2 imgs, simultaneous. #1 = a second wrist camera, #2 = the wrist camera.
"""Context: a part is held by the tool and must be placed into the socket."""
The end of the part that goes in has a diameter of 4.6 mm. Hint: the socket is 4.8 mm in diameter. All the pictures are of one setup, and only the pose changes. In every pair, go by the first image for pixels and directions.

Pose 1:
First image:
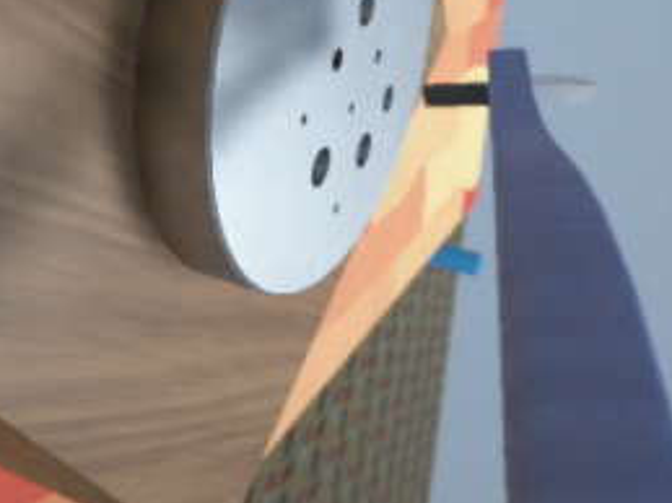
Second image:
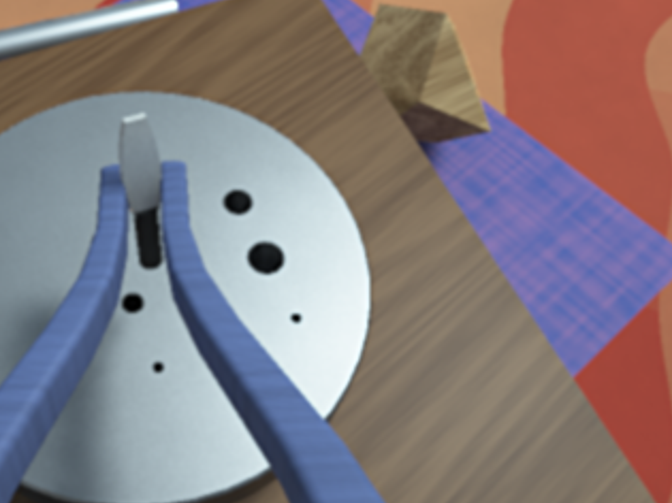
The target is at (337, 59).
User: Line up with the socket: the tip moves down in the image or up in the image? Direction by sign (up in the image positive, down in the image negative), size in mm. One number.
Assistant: 4
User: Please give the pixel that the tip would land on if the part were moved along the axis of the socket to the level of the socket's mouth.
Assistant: (337, 78)

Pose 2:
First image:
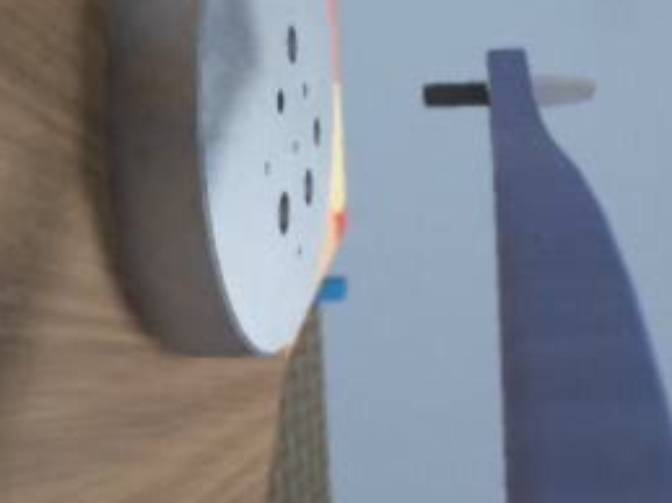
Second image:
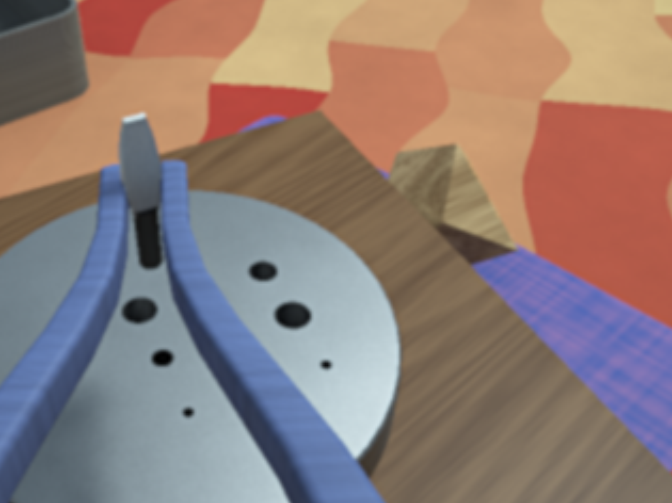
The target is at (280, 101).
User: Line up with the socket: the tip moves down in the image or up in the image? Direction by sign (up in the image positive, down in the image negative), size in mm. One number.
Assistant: 0
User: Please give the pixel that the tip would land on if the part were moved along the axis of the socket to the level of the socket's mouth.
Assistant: (280, 101)

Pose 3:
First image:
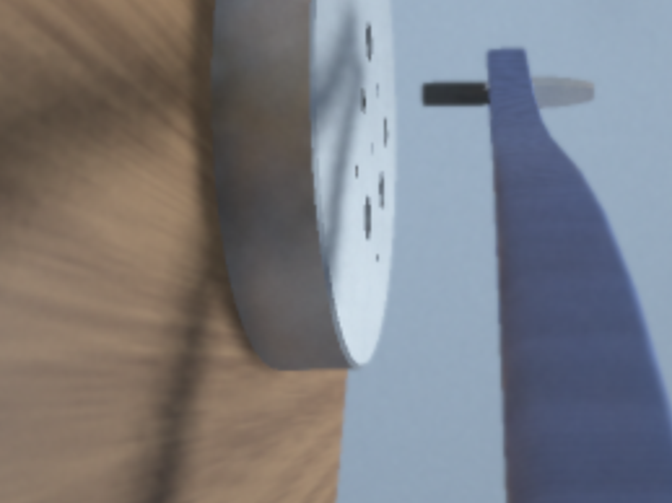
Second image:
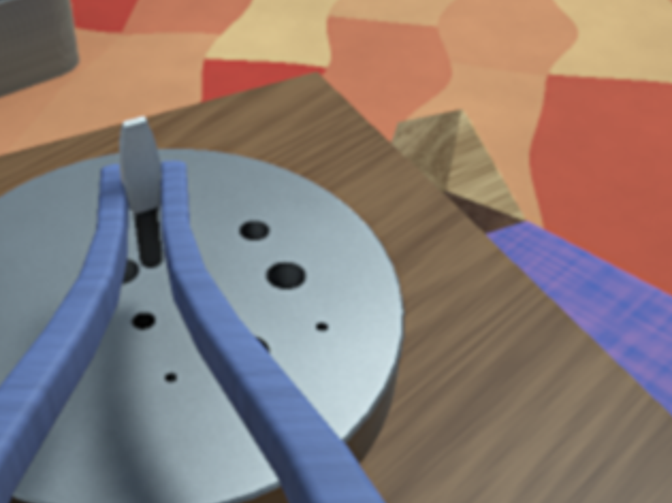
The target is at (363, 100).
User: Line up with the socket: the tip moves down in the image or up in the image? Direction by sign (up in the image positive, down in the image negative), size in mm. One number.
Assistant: -1
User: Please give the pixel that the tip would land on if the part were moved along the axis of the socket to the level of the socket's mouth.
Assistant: (367, 96)

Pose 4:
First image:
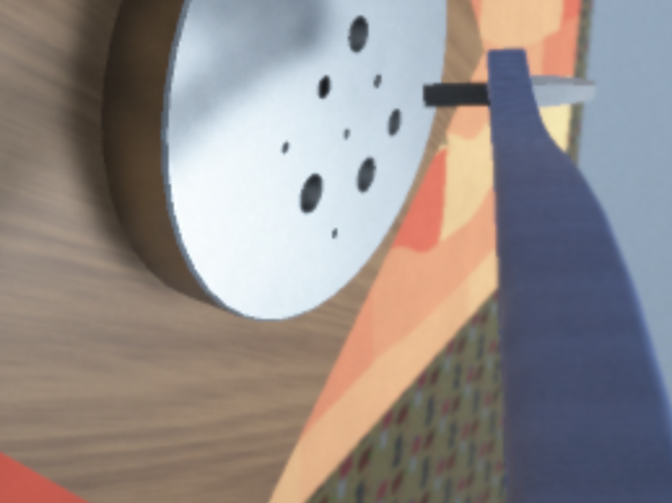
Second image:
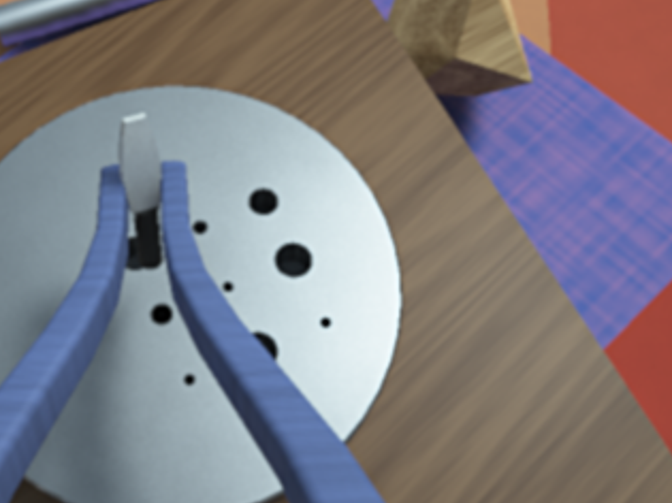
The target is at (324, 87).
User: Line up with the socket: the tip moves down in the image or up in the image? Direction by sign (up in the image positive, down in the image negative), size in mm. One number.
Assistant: -2
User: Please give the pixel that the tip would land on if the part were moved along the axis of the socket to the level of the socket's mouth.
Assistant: (333, 78)

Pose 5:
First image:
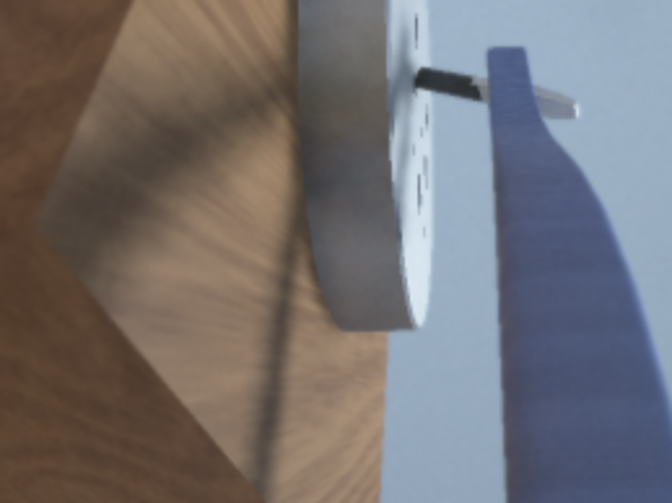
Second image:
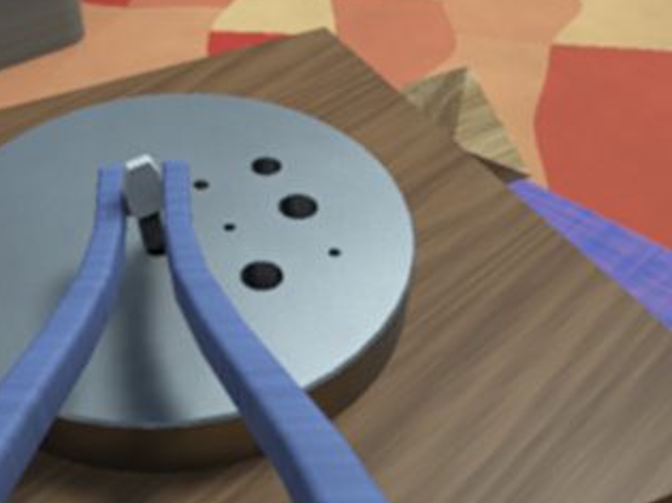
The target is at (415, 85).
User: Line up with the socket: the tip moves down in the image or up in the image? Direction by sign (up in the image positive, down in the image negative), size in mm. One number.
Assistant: -2
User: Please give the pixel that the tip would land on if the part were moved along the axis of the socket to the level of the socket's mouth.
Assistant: (415, 77)
